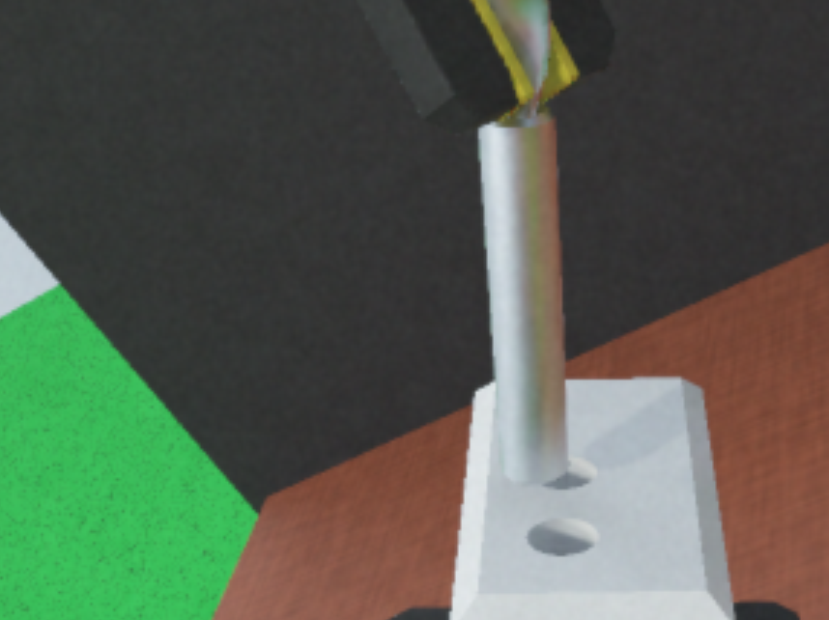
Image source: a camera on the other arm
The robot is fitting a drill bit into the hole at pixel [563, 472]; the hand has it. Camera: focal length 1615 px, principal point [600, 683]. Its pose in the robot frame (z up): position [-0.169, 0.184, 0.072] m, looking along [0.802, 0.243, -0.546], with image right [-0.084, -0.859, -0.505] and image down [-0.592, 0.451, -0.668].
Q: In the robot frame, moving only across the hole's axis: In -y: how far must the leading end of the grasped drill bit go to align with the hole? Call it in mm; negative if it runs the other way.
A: 2
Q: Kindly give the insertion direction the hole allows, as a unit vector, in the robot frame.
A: [0.00, 0.50, -0.87]
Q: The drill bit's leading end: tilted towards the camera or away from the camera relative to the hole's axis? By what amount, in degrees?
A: 1.4° towards
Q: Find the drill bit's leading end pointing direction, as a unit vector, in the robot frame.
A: [-0.03, 0.49, -0.87]
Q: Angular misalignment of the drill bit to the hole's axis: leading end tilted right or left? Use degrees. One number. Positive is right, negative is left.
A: 0.7
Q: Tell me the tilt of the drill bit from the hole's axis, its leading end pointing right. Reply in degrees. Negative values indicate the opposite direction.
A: 0.7
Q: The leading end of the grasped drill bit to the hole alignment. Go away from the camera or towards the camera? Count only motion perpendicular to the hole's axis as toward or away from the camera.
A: Away
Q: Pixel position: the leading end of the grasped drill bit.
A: [535, 472]
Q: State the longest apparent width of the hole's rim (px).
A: 67
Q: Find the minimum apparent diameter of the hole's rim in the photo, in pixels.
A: 33
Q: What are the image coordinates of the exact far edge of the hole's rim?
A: [562, 456]
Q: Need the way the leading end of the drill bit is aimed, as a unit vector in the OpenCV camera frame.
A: [0.02, 0.82, 0.58]
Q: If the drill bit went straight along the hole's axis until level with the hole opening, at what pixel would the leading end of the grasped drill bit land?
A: [536, 504]
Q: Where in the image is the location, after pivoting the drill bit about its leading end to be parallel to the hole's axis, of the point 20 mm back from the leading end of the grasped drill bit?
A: [526, 238]
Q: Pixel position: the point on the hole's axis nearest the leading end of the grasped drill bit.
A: [562, 441]
